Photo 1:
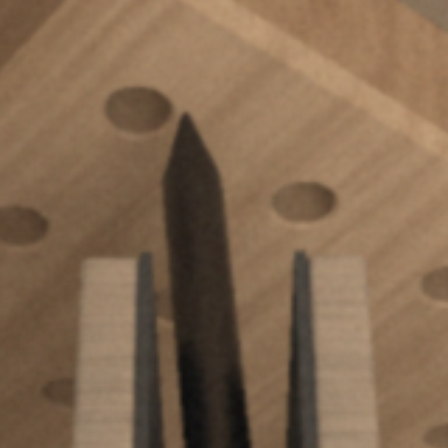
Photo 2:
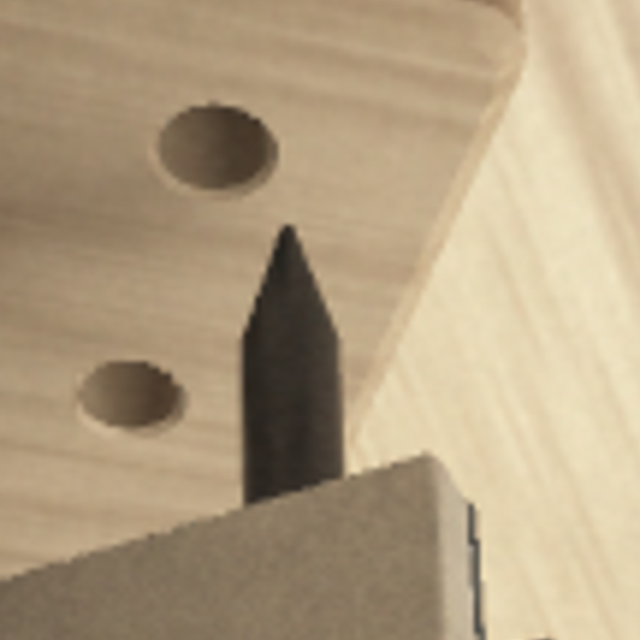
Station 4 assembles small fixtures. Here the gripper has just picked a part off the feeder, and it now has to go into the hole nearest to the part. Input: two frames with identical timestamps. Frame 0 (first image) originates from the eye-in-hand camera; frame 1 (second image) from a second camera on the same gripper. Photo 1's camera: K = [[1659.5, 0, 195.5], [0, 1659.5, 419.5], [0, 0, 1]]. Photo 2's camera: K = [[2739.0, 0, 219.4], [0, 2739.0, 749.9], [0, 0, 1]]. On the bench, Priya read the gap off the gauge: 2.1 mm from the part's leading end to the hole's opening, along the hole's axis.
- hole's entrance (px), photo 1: (137, 114)
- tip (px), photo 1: (185, 115)
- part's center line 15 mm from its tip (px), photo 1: (201, 277)
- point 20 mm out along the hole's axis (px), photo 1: (131, 326)
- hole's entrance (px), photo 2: (213, 153)
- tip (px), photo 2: (287, 230)
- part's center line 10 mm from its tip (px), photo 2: (292, 413)
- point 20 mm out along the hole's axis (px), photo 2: (213, 509)
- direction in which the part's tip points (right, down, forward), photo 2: [-0.01, -0.86, 0.51]
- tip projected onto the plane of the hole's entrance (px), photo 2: (286, 196)
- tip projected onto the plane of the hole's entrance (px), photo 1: (185, 94)

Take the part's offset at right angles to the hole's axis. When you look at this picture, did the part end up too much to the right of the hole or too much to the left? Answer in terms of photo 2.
right

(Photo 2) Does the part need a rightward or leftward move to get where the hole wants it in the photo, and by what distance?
Leftward, 3.2 mm

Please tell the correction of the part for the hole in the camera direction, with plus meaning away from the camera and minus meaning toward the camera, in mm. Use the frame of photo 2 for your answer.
-2.5 mm

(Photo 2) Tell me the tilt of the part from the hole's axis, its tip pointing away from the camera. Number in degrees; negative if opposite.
-5

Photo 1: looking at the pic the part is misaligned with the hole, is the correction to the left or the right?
to the left

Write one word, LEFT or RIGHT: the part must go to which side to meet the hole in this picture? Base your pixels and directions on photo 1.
LEFT
